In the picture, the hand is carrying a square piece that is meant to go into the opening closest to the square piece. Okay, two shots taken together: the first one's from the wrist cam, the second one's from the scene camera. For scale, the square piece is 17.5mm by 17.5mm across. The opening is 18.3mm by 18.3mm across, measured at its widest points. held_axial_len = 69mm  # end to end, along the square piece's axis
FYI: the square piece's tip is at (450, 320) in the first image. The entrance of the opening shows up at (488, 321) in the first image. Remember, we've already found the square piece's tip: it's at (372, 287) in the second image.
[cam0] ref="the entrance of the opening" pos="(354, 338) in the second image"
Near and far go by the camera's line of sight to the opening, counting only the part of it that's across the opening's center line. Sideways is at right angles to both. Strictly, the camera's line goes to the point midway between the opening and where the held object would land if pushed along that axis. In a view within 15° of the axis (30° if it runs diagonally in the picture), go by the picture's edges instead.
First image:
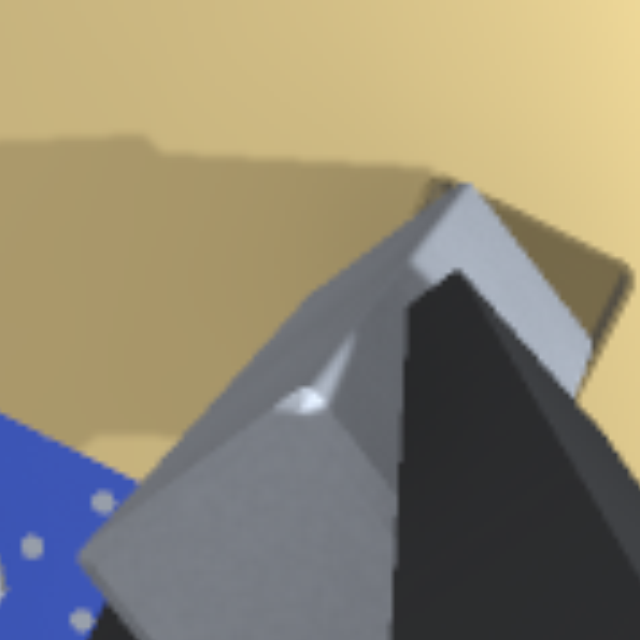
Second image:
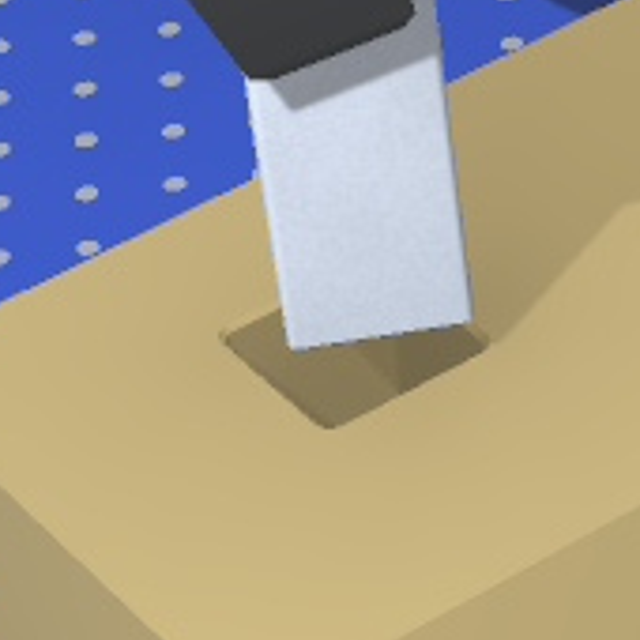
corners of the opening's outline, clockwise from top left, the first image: (435, 177), (633, 274), (539, 462), (346, 367)
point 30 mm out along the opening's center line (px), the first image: (436, 415)
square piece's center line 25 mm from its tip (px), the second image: (343, 77)
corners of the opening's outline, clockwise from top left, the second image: (219, 332), (379, 252), (489, 343), (327, 428)
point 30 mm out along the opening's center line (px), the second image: (317, 88)
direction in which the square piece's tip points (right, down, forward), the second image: [0.00, 0.76, 0.65]
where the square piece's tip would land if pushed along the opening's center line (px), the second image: (378, 325)
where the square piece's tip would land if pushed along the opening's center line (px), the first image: (457, 307)

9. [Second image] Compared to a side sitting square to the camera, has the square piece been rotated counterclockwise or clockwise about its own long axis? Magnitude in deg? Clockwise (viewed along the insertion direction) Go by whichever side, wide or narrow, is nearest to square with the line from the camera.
counterclockwise, 2.0 deg

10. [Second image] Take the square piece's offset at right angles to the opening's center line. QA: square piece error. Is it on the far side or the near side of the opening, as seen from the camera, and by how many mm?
Far side, 1 mm

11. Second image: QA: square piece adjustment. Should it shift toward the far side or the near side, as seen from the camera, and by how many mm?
Near side, 1 mm

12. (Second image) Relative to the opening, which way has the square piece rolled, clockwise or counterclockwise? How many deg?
clockwise, 27.2 deg

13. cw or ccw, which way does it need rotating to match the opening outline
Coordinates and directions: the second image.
ccw

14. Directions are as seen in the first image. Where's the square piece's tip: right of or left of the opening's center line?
left

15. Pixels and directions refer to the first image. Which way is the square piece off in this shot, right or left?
It's off to the left.

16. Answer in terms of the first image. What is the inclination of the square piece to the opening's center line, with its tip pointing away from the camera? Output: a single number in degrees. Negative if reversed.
0.0

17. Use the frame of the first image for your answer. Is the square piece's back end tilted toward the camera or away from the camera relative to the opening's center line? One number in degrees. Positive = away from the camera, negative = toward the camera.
0.0
